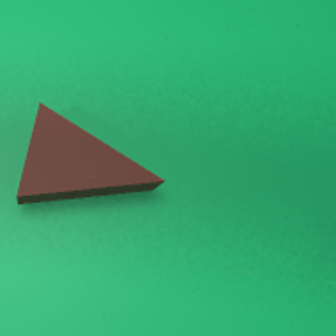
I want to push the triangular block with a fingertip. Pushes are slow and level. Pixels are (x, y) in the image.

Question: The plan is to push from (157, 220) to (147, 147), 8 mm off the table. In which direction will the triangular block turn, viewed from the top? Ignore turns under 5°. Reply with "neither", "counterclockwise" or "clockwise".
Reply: counterclockwise
